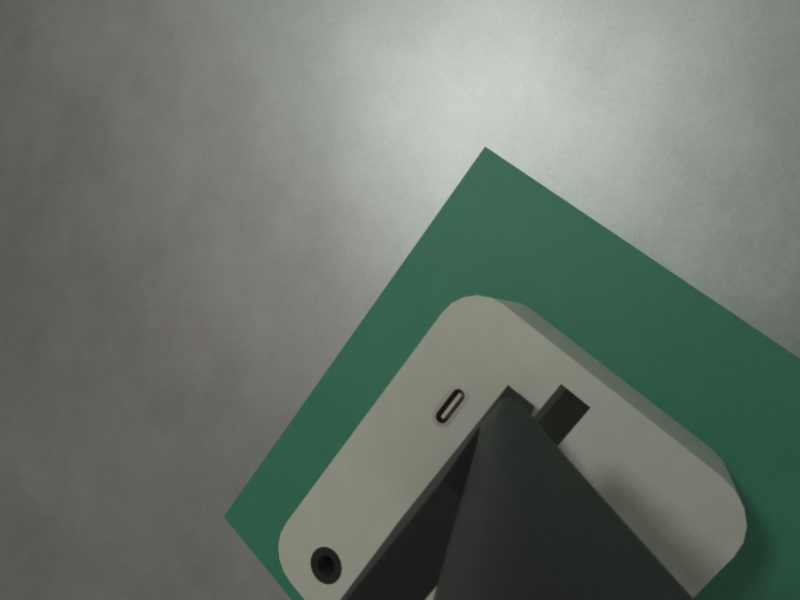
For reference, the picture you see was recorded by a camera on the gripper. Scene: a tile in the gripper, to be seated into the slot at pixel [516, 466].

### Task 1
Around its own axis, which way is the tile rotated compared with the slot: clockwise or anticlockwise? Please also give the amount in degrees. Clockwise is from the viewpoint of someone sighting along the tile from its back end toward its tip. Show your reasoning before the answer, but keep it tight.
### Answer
Across its tip, its midline runs from (452, 453) to (478, 475)
Matched to the slot, that would run from (452, 453) to (478, 475)
So it's rolled about 0°
So: 0°
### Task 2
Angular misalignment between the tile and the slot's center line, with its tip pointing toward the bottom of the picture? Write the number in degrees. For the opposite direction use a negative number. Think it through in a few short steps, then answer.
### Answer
Tip at (465, 464)
50 mm back along its center line: (382, 596)
If it were straight, that would be at (336, 548)
The difference has a component of 40.8 px toward the bottom of the picture
At about 8.52 px/mm, that's 40.8 / 8.52 = 4.8 mm
Its back end leans asin(4.8 / 50) = 6° that way, so its tip points toward the top of the picture
So: -6
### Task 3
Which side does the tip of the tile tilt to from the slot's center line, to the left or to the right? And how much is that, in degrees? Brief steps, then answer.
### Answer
Tip at (465, 464)
50 mm back along its center line: (382, 596)
If it were straight, that would be at (336, 548)
The difference has a component of 44.8 px to the right
At about 7.47 px/mm, that's 44.8 / 7.47 = 6.0 mm
Its back end leans asin(6.0 / 50) = 7° that way, so its tip points to the left
So: left, 7°
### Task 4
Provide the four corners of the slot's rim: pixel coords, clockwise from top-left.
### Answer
(561, 383), (590, 407), (473, 545), (448, 520)
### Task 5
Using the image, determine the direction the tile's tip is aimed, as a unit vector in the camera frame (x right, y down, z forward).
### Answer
[0.30, -0.04, 0.95]
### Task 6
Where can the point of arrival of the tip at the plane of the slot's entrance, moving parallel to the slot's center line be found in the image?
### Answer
(469, 461)
